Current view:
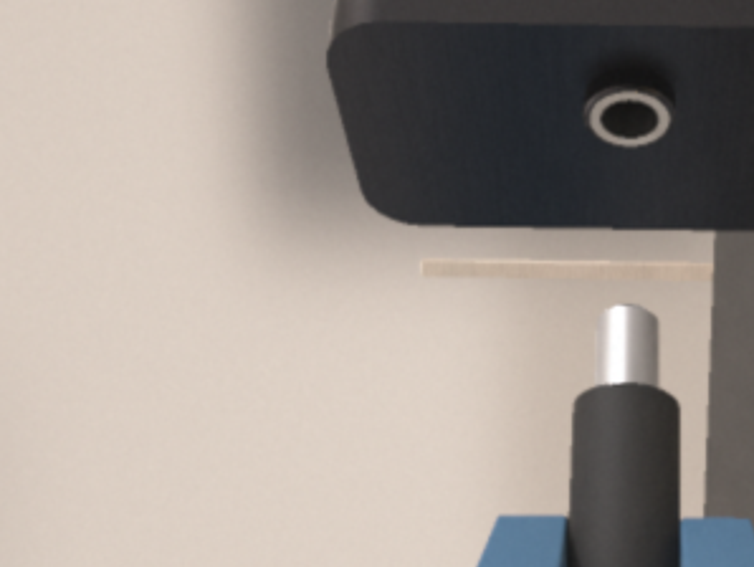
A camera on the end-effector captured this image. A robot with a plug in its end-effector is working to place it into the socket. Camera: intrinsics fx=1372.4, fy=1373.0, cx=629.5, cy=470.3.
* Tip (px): (628, 315)
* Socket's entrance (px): (629, 119)
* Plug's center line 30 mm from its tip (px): (624, 523)
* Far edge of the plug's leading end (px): (627, 327)
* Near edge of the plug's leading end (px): (628, 303)
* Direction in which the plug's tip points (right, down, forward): [0.02, -0.90, 0.44]
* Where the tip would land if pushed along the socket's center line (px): (631, 116)
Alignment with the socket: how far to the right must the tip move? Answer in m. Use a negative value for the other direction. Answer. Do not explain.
-0.0003
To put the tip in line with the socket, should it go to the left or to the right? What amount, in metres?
Left, 0.0003 m
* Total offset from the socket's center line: 0.0006 m
